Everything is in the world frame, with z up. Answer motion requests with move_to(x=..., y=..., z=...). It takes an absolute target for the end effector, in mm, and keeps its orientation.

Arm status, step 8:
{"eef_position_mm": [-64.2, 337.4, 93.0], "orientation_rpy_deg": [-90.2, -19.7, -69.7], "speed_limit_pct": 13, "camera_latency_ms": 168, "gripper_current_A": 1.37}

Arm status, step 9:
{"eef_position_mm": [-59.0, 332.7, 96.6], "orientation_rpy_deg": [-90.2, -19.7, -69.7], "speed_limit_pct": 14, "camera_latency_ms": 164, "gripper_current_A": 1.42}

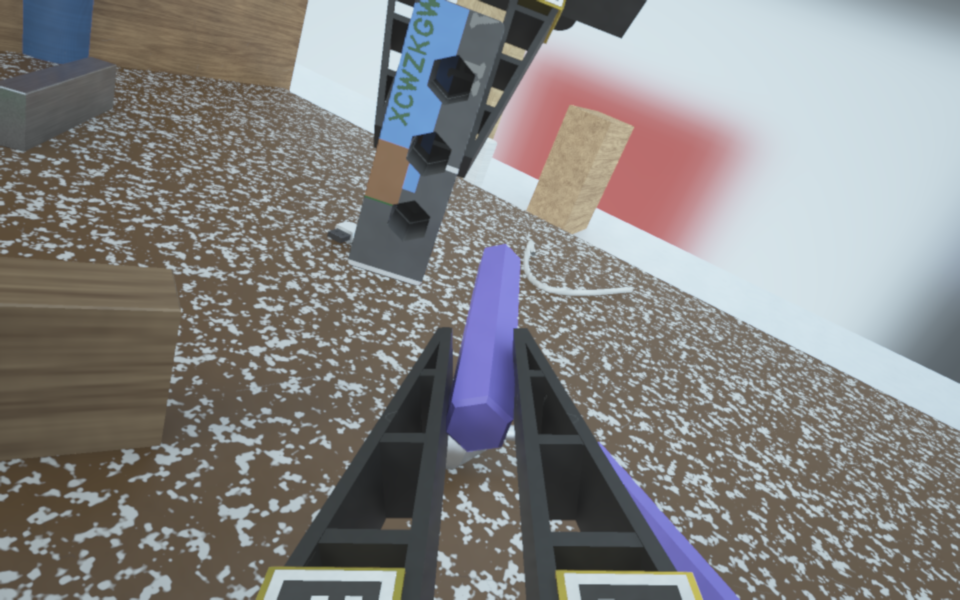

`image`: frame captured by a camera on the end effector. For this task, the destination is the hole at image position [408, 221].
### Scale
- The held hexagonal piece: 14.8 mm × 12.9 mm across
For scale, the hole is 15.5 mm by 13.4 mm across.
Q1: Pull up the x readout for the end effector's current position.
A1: -59.0

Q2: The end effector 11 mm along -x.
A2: move_to(x=-70.0, y=332.7, z=96.6)

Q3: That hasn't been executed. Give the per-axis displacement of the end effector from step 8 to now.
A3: [5.2, -4.7, 3.6]
